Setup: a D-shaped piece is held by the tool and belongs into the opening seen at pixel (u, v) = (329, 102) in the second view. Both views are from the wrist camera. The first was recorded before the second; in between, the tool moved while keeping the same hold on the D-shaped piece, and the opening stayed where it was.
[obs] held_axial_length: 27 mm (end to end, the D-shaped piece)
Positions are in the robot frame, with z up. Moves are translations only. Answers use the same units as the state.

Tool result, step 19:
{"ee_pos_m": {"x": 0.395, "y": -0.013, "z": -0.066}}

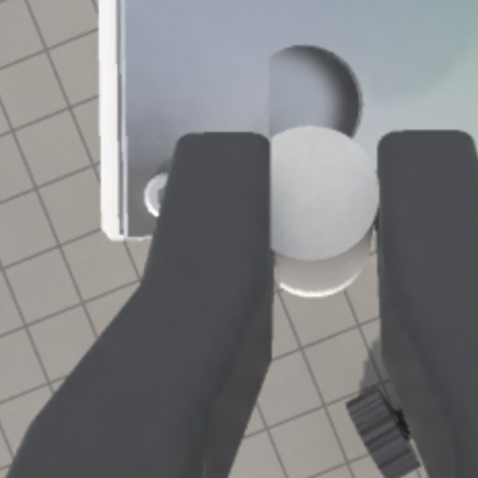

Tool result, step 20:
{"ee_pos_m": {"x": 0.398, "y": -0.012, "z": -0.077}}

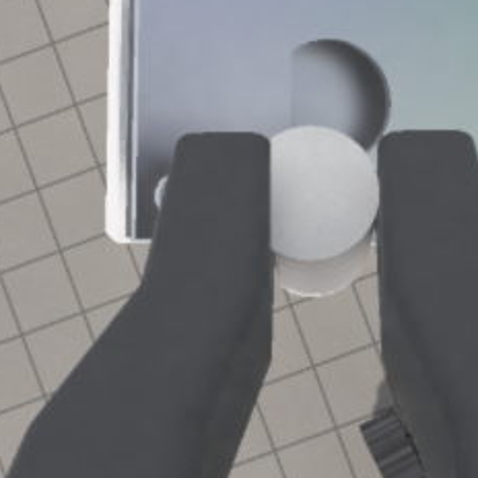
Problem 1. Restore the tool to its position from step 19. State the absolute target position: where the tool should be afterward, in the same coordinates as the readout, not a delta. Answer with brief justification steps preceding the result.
Now at {"x": 0.398, "y": -0.012, "z": -0.077}
Move by {"x": -0.003, "y": -0.001, "z": 0.011}
x: 0.398 - 0.003 = 0.395
y: -0.012 - 0.001 = -0.013
z: -0.077 + 0.011 = -0.066
So: {"x": 0.395, "y": -0.013, "z": -0.066}
